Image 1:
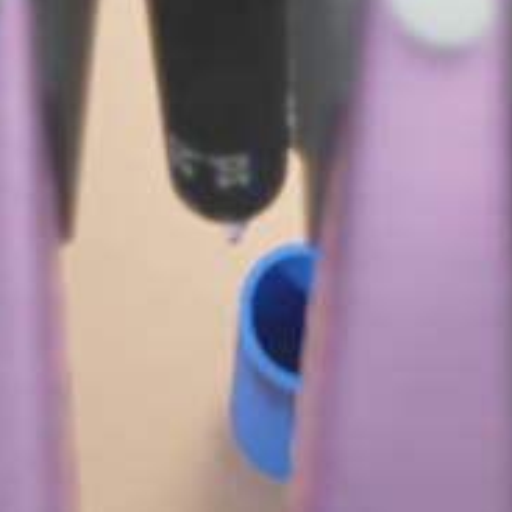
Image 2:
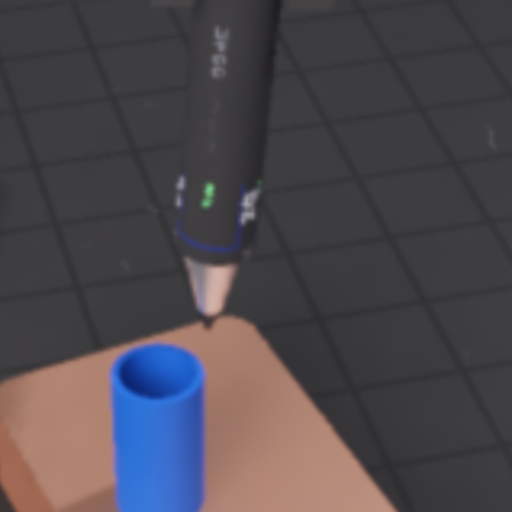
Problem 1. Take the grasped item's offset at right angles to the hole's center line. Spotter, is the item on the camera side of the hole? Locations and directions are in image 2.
Yes

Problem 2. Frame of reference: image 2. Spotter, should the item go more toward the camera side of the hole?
No

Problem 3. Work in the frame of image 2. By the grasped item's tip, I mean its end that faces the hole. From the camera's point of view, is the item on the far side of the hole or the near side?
The near side

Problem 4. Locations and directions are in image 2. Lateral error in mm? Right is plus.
8.3 mm

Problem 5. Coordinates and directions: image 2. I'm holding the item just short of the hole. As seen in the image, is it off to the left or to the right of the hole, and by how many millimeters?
To the right, 8.3 mm

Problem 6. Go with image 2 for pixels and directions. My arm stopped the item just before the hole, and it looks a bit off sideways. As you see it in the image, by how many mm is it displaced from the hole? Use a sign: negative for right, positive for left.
-8.3 mm

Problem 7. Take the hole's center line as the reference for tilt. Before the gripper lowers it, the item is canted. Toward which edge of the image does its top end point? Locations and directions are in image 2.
Right

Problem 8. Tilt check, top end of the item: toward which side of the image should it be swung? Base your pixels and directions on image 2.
Left

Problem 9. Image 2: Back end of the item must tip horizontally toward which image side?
Left
